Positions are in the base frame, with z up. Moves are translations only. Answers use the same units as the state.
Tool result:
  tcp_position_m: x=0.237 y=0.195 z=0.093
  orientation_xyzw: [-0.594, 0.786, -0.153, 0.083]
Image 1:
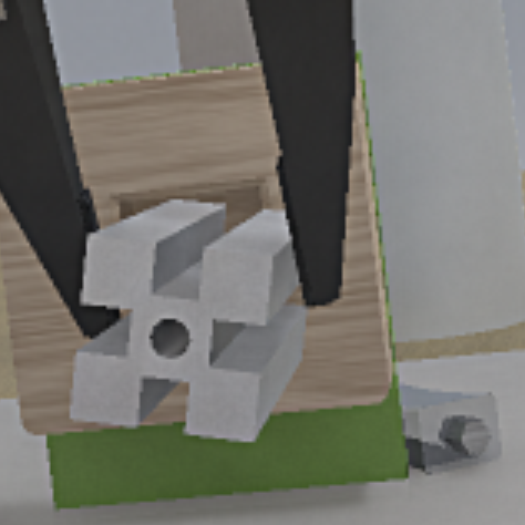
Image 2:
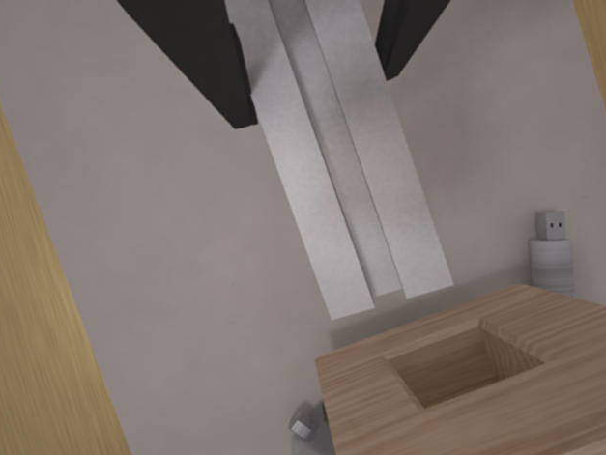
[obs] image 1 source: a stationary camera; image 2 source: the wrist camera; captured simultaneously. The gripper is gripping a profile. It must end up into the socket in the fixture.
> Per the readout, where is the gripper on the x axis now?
0.237
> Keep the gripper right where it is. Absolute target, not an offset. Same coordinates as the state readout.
x=0.237 y=0.195 z=0.093
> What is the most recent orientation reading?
[-0.594, 0.786, -0.153, 0.083]
